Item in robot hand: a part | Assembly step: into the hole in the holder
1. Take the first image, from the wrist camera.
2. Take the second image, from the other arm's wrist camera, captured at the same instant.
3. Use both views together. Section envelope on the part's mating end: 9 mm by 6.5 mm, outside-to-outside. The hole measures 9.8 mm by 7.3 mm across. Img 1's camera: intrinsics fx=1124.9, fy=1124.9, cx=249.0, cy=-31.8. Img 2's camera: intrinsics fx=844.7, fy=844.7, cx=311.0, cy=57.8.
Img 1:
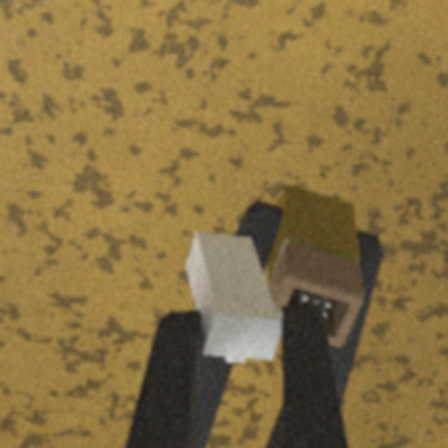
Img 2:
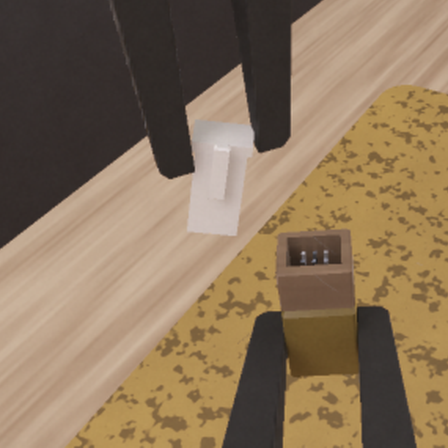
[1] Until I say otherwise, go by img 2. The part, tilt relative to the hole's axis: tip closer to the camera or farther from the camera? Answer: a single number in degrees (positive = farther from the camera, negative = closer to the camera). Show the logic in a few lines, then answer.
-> If it were straight, the part would be seen about 49° from end-on
It's seen about 50° from end-on
Its tail end leans 50 - 49 = 1° farther from the camera, so its tip points closer to the camera
=> -1
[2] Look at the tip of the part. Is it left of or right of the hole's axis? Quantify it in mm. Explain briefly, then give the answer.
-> Tip at (212, 223), hole at (313, 250)
Gap along the axis ≈ 1.2 mm
Pushed straight in, it lands at (213, 228)
Its miss has a component of 95.4 px left
Scale that way ≈ 5.51 px/mm
Offset = 95.4 / 5.51 = 17.3 mm
=> 17.3 mm left
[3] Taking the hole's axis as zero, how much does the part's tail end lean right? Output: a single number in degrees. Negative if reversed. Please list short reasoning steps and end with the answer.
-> Tip at (212, 223)
20 mm back along its center line: (223, 134)
If it were straight, that would be at (196, 136)
The difference has a component of 27.5 px right
At about 5.8 px/mm, that's 27.5 / 5.8 = 4.7 mm
Its tail end leans asin(4.7 / 20) = 14° that way, so its tip points left
=> 14
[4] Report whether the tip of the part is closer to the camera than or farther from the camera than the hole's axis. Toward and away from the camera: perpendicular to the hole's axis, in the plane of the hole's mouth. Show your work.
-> Img 2: tip at (212, 223), hole at (313, 250)
Img 1: tip at (217, 250), hole at (314, 312)
Let g be the gap along the axis, d the offset away from img 2's camera, and s the offset to the right in img 2
s ≈ -17.3 mm
In img 2 it looks 7.0 mm out along the axis: 0.72 g + 0.69 d + 0.05 s = 7.0
In img 1 it looks -9.7 mm out along the axis: 0.62 g - 0.77 d + 0.16 s = -9.7
Solving: g = 1.3 mm, d = 10.0 mm
=> Farther
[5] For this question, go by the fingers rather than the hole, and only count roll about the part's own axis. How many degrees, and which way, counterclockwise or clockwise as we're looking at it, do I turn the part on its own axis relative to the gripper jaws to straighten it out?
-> 20 degrees counterclockwise
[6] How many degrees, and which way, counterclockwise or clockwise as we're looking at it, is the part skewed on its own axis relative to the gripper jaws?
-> 20 degrees clockwise
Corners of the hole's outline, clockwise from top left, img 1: (293, 287), (350, 303), (335, 337), (279, 321)
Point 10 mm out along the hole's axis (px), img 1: (316, 355)
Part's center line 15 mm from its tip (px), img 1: (236, 313)
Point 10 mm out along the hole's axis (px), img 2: (308, 207)
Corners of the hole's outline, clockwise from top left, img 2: (287, 237), (340, 234), (341, 263), (285, 266)
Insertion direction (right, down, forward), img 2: [0.08, 0.85, 0.52]
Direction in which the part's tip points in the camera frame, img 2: [-0.15, 0.87, 0.47]
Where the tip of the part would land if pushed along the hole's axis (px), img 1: (218, 246)
